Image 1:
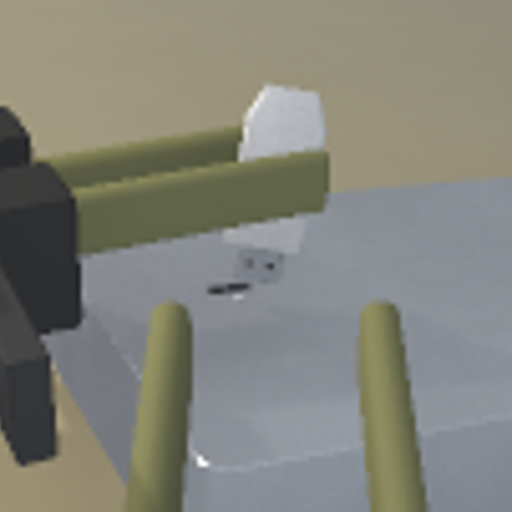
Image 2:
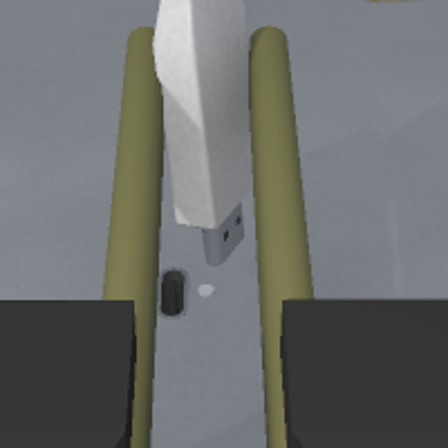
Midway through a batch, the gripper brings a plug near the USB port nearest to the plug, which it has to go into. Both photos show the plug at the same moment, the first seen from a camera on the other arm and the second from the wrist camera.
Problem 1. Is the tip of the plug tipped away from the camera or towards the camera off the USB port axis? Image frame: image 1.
Towards

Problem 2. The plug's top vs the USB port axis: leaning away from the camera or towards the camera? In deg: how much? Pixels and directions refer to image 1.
Away, 7 degrees

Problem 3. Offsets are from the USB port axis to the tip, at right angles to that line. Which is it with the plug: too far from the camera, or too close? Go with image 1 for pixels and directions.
Too close to the camera, 5 mm.

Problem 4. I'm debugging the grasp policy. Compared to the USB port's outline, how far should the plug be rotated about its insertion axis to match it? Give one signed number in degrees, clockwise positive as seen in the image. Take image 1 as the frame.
-25°

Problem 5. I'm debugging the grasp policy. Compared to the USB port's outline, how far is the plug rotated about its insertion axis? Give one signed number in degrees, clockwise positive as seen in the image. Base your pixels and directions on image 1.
25°

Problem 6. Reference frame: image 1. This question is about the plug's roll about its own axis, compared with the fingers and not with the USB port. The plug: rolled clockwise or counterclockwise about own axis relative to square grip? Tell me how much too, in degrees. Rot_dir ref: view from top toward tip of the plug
Clockwise, 26 degrees

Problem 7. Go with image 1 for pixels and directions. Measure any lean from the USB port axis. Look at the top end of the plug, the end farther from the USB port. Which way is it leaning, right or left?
Right

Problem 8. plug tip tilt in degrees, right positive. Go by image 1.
-5
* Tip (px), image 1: [256, 279]
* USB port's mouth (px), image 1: [229, 288]
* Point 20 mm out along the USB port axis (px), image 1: [237, 192]
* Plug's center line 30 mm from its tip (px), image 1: [286, 125]
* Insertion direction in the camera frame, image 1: [-0.09, 0.87, 0.48]
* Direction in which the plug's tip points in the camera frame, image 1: [-0.18, 0.91, 0.37]
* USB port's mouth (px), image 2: [172, 292]
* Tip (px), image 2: [225, 249]
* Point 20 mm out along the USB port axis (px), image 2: [163, 162]
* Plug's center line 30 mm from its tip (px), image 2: [200, 27]
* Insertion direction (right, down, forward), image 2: [0.04, 0.86, 0.50]
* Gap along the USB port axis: 5 mm
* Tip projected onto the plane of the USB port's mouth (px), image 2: [227, 279]
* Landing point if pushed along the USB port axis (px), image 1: [254, 303]
